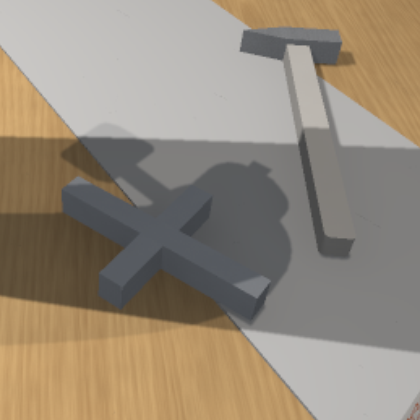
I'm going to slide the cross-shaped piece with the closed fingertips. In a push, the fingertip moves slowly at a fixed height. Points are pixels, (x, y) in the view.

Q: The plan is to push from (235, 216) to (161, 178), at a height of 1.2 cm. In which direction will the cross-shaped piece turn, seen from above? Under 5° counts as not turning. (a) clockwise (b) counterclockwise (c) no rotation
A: b
